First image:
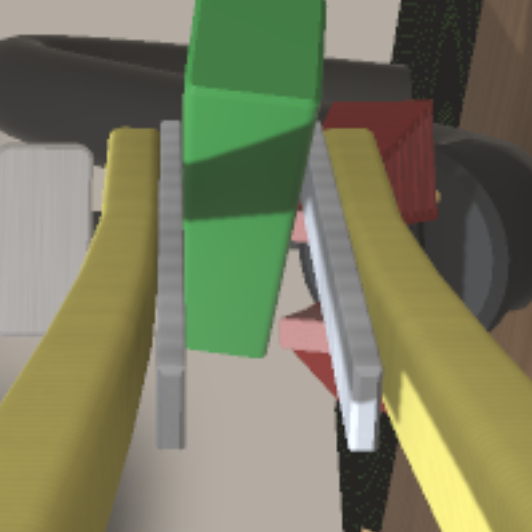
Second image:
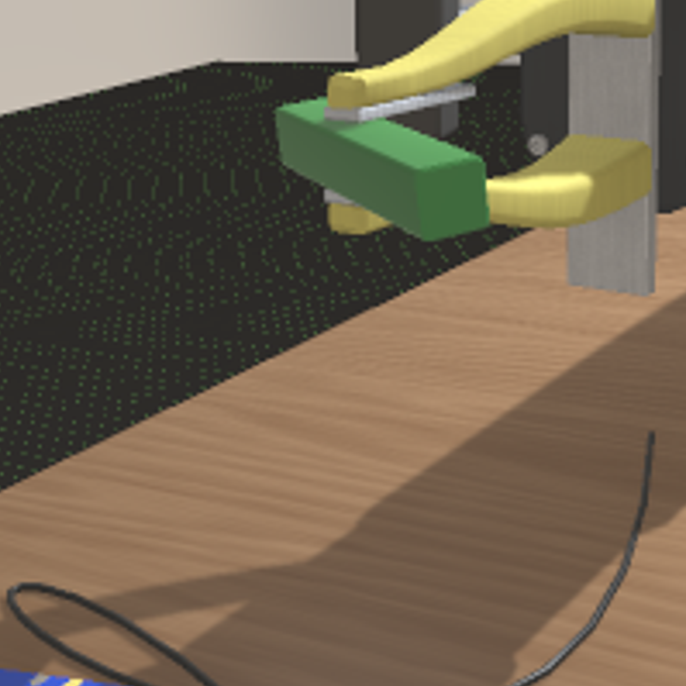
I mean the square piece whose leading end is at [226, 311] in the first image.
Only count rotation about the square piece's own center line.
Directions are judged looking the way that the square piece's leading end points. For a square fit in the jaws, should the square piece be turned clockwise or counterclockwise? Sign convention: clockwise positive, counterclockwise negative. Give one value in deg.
-7
